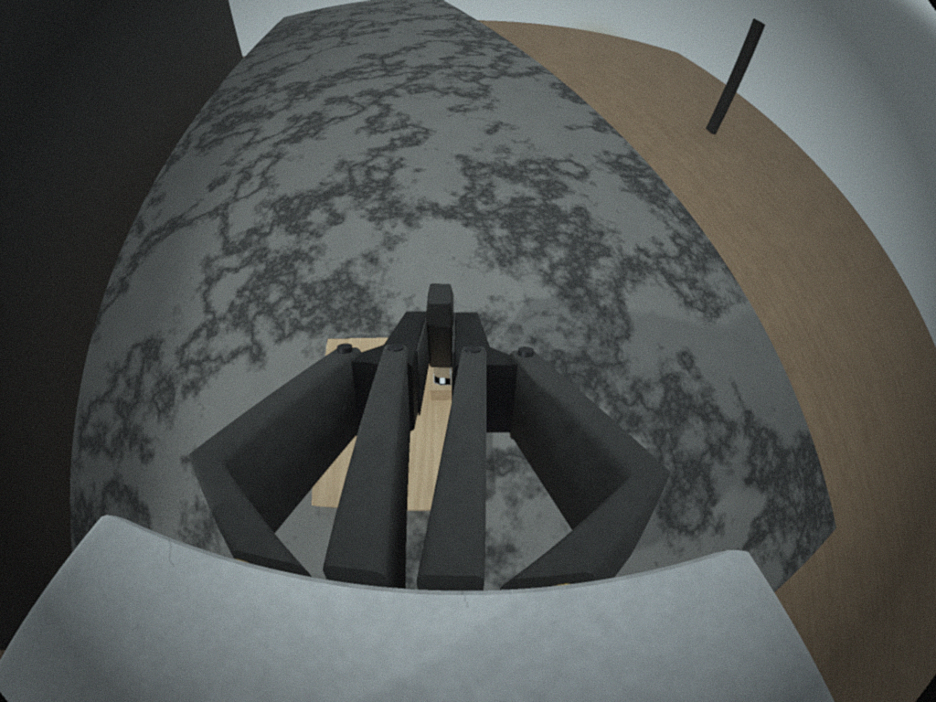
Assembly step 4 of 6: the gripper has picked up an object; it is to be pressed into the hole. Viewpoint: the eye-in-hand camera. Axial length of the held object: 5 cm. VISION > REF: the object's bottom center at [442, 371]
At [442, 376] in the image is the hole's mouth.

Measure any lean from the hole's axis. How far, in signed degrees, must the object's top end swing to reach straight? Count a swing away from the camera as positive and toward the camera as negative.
-9.7°
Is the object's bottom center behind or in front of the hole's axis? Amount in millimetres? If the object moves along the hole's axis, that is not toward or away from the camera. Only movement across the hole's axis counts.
0.0 mm
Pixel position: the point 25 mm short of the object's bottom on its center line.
[441, 337]
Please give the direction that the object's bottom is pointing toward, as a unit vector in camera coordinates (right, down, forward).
[-0.02, 0.61, 0.79]
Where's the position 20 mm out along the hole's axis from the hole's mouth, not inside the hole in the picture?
[441, 358]
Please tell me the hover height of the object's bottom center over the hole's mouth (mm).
6.9
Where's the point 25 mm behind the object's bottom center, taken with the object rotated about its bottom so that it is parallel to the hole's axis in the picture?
[441, 346]
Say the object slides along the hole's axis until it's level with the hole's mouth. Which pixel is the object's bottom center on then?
[442, 376]
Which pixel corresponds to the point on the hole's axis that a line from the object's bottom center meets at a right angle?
[442, 371]
